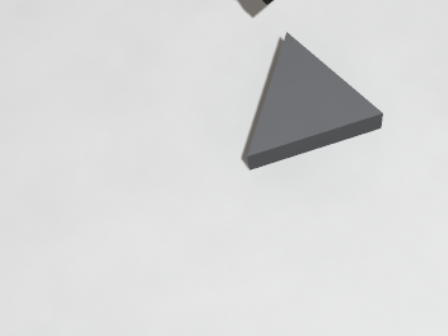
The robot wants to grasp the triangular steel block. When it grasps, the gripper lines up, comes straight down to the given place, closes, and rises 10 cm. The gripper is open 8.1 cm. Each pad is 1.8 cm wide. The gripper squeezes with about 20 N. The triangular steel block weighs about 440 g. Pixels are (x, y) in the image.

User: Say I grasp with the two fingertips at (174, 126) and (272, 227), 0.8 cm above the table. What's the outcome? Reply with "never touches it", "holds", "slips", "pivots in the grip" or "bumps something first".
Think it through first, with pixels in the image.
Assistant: Way in: clear.
Between the pads: nothing. They close 0.6 cm to the side of it.
Answer: never touches it
